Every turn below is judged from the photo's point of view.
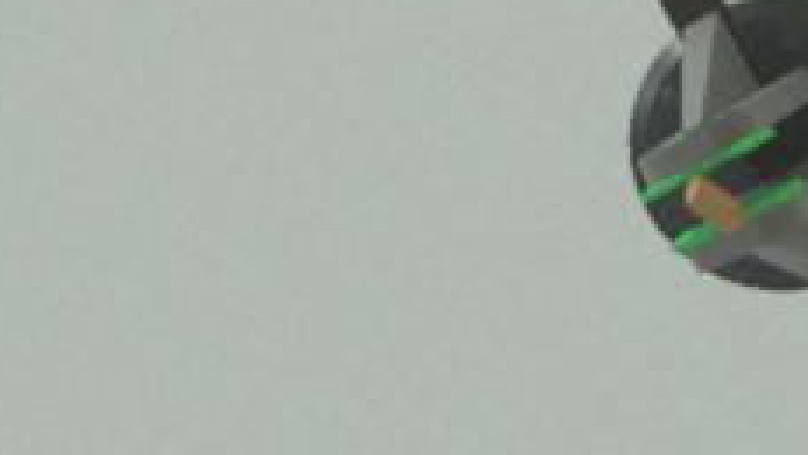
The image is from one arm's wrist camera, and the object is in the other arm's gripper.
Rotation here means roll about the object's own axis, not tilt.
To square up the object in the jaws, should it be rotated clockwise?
Yes
